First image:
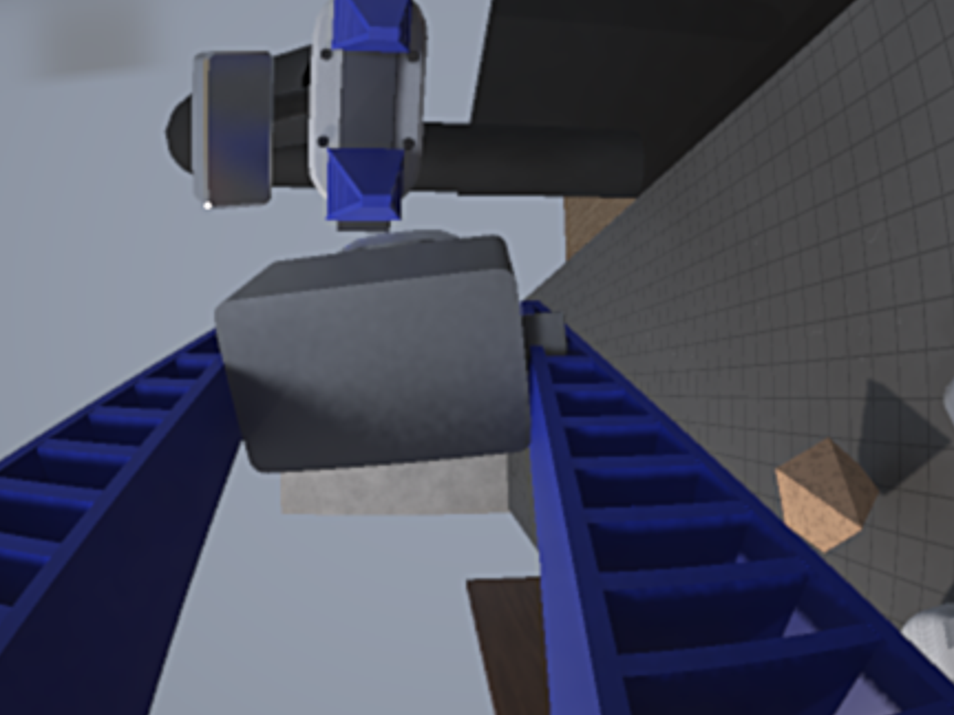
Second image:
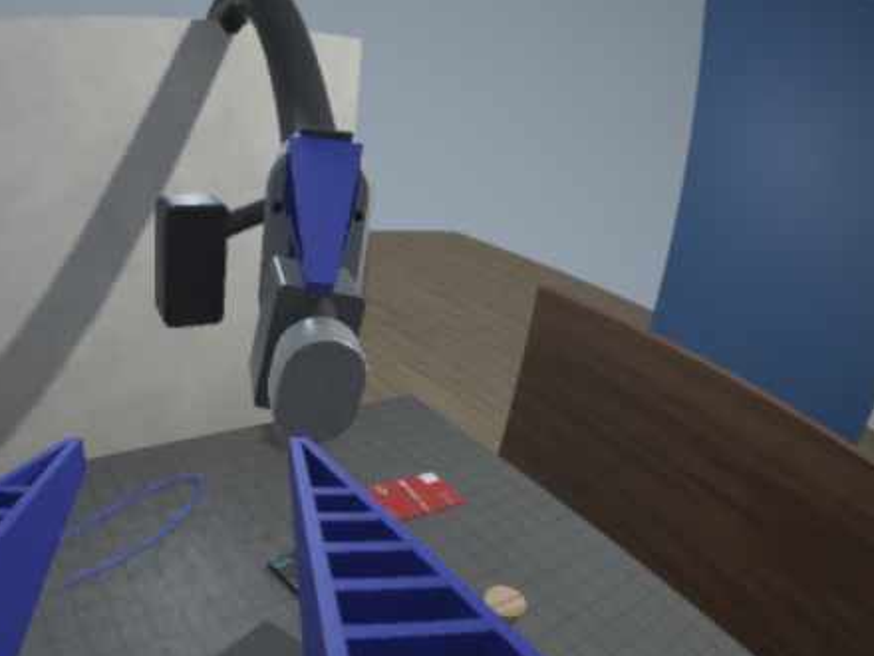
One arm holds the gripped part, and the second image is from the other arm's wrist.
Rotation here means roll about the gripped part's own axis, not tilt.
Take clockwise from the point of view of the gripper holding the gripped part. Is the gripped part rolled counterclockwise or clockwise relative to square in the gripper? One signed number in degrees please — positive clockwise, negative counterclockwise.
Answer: -7
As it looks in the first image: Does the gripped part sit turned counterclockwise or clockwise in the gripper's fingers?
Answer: Counterclockwise
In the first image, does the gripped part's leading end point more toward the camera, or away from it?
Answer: Away
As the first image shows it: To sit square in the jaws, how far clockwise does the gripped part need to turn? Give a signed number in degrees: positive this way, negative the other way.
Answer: 7
